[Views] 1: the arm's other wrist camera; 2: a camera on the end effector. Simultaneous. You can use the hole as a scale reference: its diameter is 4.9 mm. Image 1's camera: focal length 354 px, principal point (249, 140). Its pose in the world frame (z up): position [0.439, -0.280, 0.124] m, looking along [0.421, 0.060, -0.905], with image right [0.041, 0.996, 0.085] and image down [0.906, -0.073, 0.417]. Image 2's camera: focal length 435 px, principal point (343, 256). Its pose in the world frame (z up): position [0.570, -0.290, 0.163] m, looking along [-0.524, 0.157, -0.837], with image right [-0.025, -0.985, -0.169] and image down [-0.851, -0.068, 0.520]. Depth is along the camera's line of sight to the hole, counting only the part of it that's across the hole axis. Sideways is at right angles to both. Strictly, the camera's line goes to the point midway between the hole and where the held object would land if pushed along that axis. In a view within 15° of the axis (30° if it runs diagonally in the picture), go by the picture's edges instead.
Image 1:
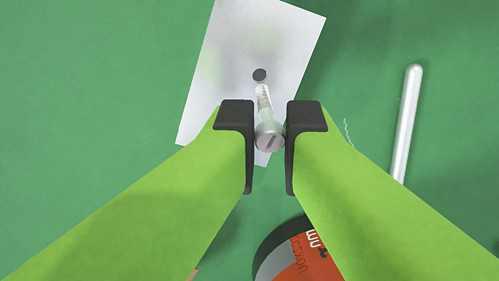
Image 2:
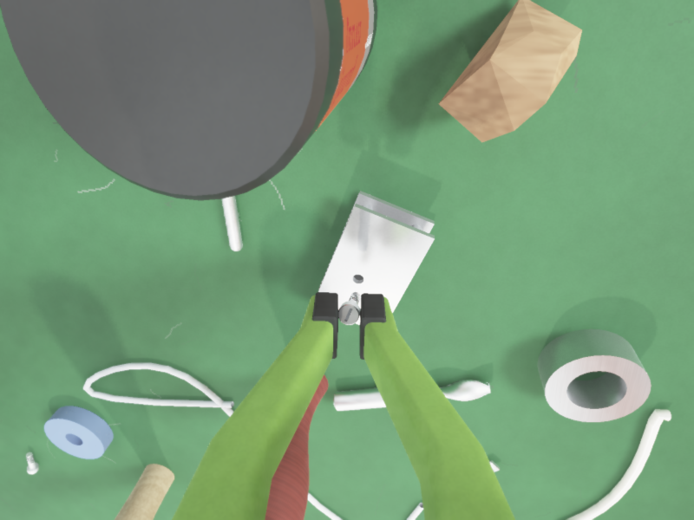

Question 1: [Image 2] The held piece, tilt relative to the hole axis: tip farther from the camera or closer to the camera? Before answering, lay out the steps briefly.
If it were straight, the held piece would be seen about 38° from end-on
It's seen about 18° from end-on
Its tail end leans 38 - 18 = 20° closer to the camera, so its tip points farther from the camera
Answer: Farther
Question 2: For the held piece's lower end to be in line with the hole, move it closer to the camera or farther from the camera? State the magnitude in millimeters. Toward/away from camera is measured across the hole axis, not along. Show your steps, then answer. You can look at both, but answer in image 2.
Image 2: tip at (355, 296), hole at (358, 279)
Image 1: tip at (262, 89), hole at (259, 76)
Let g be the gap along the axis, d the offset away from image 2's camera, and s the offset to the right in image 2
s ≈ 0.7 mm
In image 2 it looks 6.8 mm out along the axis: 0.58 g + 0.81 d = 6.8
In image 1 it looks 3.7 mm out along the axis: 0.27 g - 0.8 d - 0.53 s = 3.7
Solving: g = 12.8 mm, d = -0.8 mm
Answer: 0.8 mm farther
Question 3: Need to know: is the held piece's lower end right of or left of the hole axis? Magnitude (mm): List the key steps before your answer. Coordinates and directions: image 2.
Tip at (355, 296), hole at (358, 279)
Gap along the axis ≈ 12.7 mm
Pushed straight in, it lands at (360, 278)
Its miss has a component of 1.7 px right
Scale that way ≈ 2.42 px/mm
Offset = 1.7 / 2.42 = 0.7 mm
Answer: 0.7 mm right
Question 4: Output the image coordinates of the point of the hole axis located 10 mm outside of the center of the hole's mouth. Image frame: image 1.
(263, 84)
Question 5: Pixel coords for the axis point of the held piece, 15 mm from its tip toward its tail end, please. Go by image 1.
(267, 124)
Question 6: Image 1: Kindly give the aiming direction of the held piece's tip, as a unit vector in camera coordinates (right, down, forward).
[-0.07, -0.70, 0.71]
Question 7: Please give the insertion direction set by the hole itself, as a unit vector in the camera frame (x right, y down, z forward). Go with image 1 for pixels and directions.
[-0.09, -0.42, 0.91]
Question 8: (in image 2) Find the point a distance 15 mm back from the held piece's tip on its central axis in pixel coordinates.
(350, 308)
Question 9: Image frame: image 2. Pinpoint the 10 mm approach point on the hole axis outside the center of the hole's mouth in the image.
(354, 293)
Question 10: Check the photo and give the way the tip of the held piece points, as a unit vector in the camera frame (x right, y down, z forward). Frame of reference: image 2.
[0.14, -0.21, 0.97]
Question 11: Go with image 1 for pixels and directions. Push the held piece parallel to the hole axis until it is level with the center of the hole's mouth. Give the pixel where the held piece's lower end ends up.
(257, 78)
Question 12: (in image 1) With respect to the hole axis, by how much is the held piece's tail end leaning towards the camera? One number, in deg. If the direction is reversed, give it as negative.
-18
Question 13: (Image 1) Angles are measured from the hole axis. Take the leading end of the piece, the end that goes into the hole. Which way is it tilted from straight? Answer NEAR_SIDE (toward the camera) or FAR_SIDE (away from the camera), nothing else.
NEAR_SIDE
